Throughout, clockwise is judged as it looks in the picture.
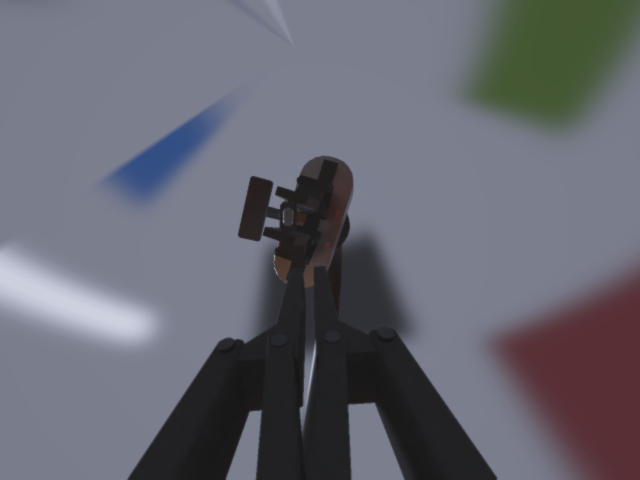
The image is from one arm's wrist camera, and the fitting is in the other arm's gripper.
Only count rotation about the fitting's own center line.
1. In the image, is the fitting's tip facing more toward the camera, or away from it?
Toward
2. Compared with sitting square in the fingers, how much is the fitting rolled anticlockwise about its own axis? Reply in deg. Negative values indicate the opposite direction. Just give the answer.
15
